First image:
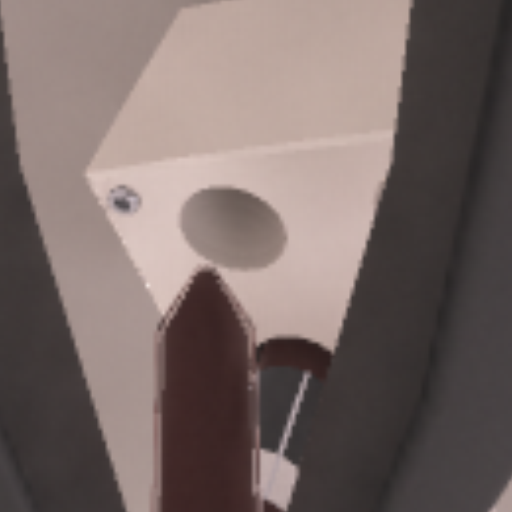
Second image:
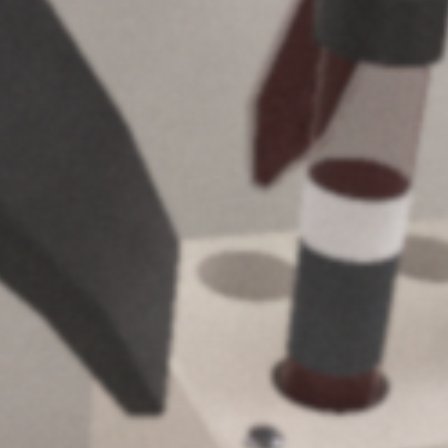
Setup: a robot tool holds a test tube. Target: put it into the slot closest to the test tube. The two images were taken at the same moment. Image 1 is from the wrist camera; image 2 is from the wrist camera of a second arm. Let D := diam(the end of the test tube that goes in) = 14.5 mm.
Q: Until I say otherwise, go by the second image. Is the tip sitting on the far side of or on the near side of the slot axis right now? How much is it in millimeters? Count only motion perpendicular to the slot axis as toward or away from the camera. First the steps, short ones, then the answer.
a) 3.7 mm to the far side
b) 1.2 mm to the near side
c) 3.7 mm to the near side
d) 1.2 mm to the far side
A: The second image: tip at (258, 186), slot at (250, 275)
The first image: tip at (205, 273), slot at (232, 229)
Let g be the gap along the axis, d the offset away from the second image's camera, and s the offset to the right in the second image
s ≈ -0.2 mm
In the second image it looks 14.8 mm out along the axis: 0.88 g + 0.48 d = 14.8
In the first image it looks 7.7 mm out along the axis: 0.69 g - 0.7 d - 0.18 s = 7.7
Solving: g = 14.8 mm, d = 3.7 mm
Answer: a
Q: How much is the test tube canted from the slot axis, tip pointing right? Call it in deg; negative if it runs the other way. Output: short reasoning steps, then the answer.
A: Tip at (258, 186)
20 mm back along its center line: (306, 82)
If it were straight, that would be at (270, 71)
The difference has a component of 36.8 px right
At about 6.45 px/mm, that's 36.8 / 6.45 = 5.7 mm
Its back end leans asin(5.7 / 20) = 17° that way, so its tip points left
Answer: -17
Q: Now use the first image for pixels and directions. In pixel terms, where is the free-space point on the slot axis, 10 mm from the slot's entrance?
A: (215, 270)
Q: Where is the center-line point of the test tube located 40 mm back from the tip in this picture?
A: (206, 484)
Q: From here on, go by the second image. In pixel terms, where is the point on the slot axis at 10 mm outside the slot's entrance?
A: (256, 222)
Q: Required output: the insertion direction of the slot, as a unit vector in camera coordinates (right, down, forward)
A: [-0.18, 0.86, 0.49]
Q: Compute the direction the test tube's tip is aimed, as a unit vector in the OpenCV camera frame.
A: [-0.46, 0.78, 0.42]
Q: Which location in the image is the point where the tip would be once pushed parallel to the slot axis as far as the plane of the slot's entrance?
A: (250, 264)
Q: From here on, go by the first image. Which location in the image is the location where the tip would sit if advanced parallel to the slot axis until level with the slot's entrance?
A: (232, 212)
